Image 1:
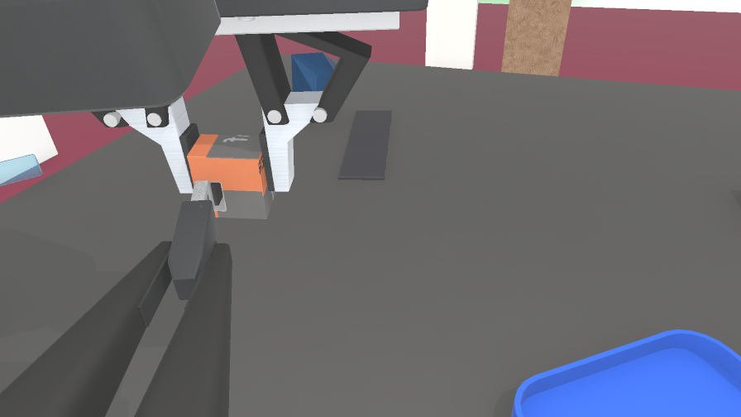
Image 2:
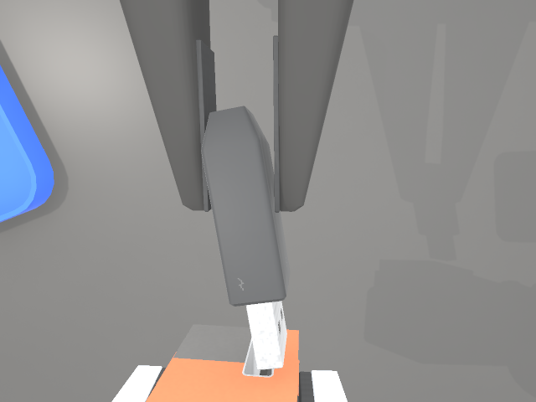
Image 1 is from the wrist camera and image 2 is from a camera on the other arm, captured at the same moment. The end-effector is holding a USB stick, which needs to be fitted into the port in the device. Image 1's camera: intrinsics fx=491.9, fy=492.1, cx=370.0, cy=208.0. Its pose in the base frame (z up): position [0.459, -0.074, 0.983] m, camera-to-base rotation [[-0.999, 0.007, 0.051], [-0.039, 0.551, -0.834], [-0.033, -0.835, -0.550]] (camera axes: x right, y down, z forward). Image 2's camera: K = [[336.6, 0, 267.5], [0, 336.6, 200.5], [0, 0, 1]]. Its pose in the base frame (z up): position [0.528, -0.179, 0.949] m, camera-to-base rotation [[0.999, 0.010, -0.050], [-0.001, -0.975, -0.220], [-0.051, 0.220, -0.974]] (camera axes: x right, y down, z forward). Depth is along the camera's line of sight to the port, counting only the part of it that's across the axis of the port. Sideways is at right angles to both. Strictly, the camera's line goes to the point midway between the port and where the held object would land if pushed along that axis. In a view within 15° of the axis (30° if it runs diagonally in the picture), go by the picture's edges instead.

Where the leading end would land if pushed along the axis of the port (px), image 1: (207, 188)

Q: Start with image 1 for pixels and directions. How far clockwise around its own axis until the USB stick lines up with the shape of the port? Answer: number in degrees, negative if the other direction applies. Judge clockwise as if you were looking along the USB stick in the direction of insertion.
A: -0.5

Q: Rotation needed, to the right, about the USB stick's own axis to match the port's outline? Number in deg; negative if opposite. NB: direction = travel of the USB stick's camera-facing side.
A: -0.5
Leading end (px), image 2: (273, 350)
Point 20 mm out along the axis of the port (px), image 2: (261, 257)
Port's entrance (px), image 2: (261, 354)
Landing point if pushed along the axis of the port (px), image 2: (273, 365)
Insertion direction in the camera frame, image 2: [0.00, 0.99, 0.16]

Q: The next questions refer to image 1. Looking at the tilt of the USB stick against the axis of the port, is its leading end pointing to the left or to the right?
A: Left

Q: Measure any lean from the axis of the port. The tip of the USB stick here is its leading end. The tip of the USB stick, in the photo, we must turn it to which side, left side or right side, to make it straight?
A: right

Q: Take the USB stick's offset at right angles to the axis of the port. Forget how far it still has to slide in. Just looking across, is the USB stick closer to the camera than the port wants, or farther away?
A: closer

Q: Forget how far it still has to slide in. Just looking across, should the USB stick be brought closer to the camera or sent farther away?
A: farther away

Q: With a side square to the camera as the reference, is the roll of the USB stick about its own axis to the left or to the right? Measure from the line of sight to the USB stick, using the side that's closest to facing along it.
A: Left
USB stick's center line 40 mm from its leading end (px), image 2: (236, 137)
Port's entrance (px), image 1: (216, 196)

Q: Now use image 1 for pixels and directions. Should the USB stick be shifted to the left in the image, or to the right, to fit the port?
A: It should be shifted to the right.

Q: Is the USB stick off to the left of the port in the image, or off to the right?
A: It's off to the left.
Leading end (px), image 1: (204, 193)
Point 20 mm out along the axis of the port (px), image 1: (199, 231)

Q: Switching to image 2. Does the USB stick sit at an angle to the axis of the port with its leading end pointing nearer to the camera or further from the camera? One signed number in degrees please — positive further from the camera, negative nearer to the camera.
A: -4.4

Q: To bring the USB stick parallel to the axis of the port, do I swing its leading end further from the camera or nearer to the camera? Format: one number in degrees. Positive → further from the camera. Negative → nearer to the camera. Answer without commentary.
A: 4.4
